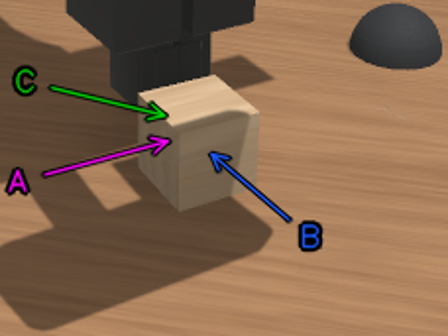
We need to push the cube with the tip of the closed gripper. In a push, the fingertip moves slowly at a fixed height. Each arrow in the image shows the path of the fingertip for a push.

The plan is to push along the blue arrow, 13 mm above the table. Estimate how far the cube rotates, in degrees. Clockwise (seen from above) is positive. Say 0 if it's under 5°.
0
